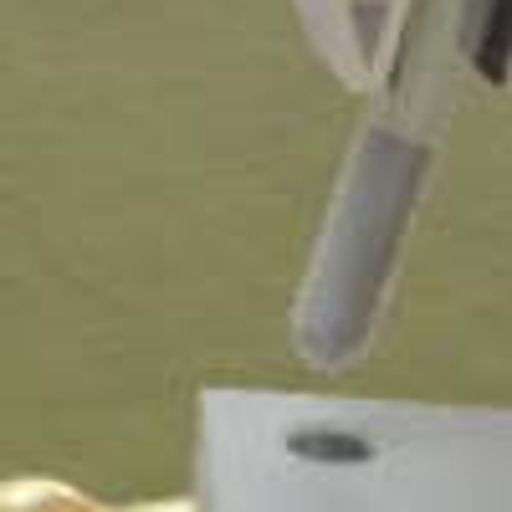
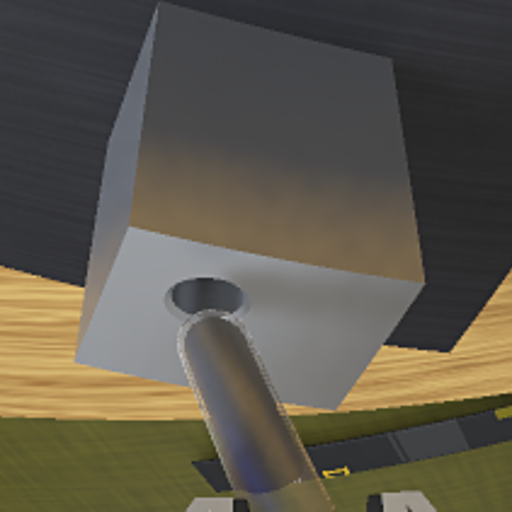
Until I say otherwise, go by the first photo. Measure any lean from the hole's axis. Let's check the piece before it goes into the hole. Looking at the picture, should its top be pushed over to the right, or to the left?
Left

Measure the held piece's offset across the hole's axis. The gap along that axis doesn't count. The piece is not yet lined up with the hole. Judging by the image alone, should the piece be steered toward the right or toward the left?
Toward the right

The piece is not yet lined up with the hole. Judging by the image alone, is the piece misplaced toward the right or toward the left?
Toward the left

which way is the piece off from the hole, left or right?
left

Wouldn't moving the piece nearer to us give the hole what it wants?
Yes

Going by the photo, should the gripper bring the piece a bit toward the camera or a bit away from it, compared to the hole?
A bit toward the camera, 4.2 mm.

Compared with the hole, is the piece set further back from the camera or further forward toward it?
Further back

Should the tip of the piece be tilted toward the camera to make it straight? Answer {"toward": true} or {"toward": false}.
{"toward": false}

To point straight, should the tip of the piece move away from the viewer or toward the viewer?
away

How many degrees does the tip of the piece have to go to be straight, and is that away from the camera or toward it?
13°, away from the camera
